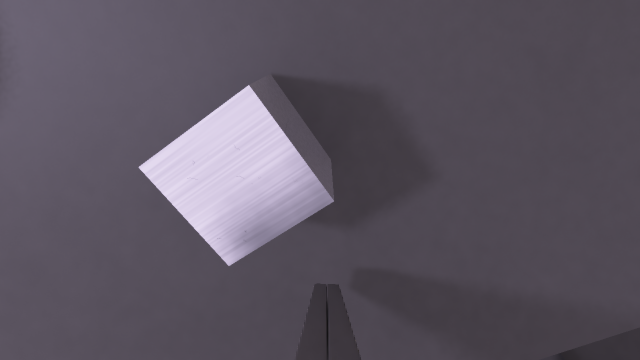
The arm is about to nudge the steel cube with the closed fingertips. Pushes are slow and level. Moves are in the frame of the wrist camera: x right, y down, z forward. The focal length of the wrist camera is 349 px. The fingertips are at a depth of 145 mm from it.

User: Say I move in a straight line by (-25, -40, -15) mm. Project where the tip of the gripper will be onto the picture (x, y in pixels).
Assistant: (259, 198)

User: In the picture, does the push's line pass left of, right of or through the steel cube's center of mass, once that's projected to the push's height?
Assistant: Left of it

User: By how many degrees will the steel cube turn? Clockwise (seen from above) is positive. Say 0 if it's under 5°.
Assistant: 19
